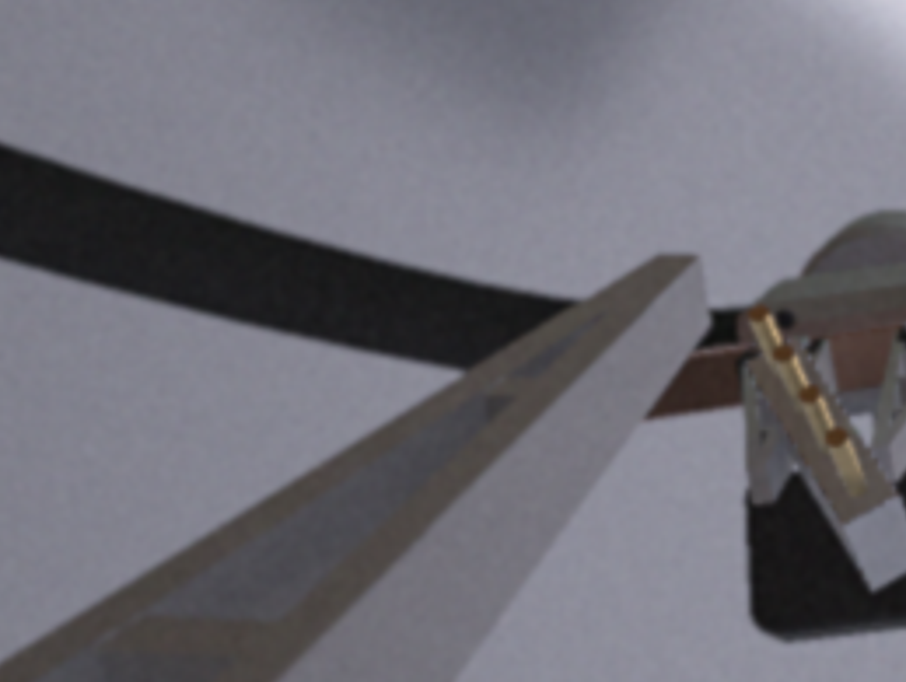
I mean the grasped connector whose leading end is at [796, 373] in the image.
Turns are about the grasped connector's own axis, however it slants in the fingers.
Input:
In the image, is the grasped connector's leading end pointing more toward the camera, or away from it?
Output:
toward
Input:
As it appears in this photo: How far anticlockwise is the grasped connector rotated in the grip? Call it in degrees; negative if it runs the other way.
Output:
23
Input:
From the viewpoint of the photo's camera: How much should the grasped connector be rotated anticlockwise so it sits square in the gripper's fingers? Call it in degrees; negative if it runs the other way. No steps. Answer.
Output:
-23
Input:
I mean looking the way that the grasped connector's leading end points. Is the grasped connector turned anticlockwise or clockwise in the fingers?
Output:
clockwise
